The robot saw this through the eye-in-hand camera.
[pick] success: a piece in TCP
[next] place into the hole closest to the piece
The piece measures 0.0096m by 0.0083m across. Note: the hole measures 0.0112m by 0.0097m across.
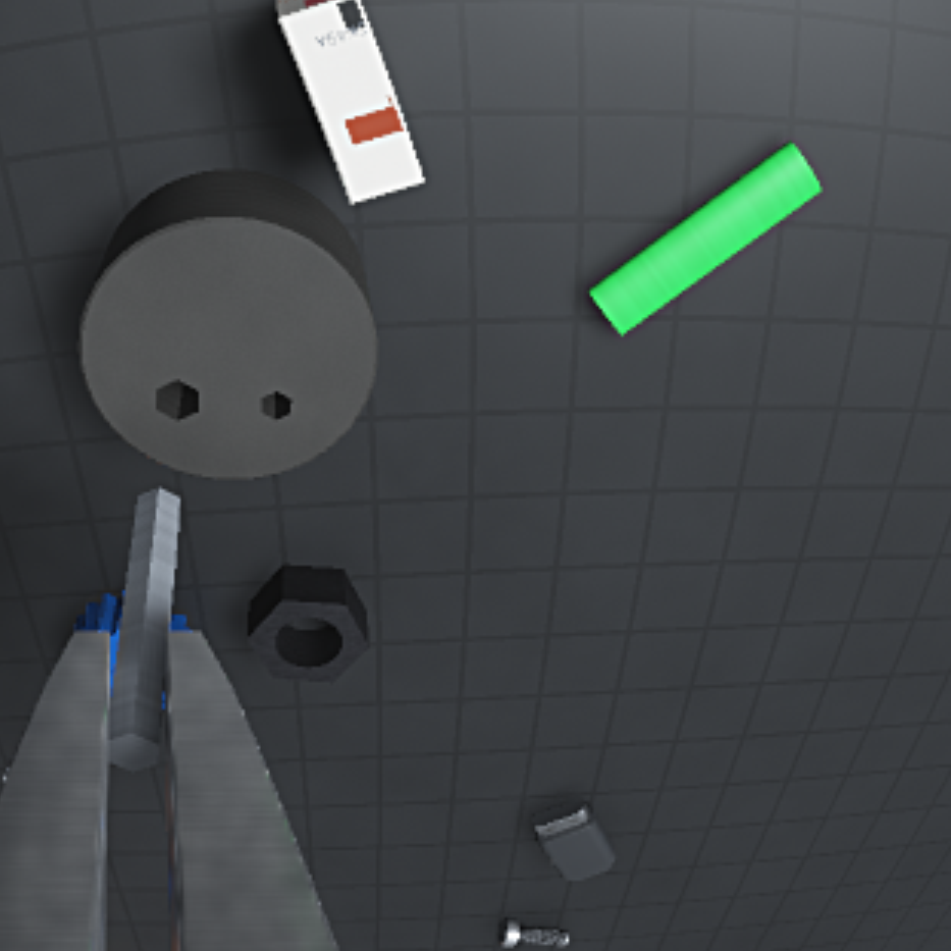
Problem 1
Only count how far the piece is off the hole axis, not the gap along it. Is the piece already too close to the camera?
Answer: No
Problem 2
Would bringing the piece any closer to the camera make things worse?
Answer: No
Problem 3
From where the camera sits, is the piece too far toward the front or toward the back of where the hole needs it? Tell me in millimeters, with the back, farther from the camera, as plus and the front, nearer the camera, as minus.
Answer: +1 mm
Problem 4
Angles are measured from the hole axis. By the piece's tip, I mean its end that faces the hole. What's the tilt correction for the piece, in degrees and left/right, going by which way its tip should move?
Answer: 2° right
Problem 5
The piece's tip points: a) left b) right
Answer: a
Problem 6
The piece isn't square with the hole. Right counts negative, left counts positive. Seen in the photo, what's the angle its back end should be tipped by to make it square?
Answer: 2°
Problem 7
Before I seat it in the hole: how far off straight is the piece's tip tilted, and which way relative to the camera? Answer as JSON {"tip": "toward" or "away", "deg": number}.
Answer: {"tip": "toward", "deg": 2}
